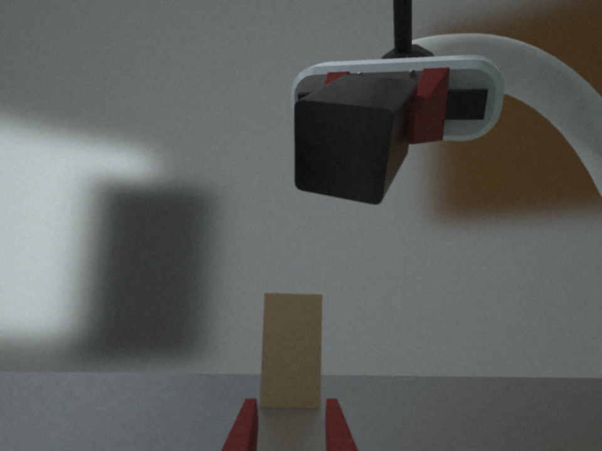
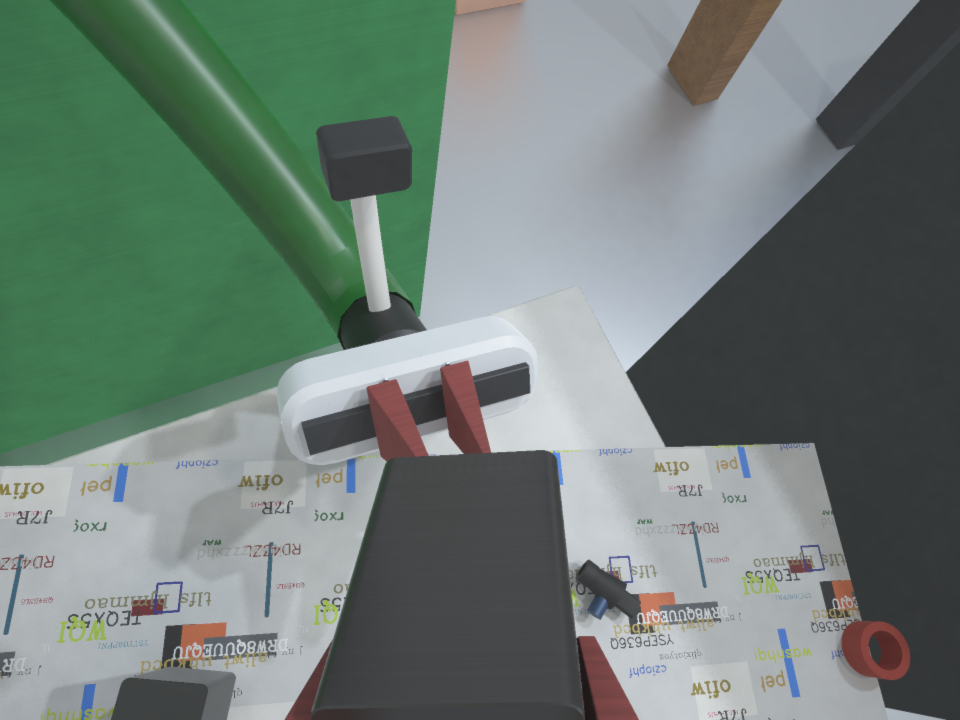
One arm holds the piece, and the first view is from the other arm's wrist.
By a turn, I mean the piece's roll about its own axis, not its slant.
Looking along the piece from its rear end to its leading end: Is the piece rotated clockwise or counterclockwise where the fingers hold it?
counterclockwise
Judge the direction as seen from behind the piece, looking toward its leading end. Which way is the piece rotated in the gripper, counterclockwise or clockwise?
counterclockwise
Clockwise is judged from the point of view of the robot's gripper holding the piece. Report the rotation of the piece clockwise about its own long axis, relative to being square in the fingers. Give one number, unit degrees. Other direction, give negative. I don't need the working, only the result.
-6
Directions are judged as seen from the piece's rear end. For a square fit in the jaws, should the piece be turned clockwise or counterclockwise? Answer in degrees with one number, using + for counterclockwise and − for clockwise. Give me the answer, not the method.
-6
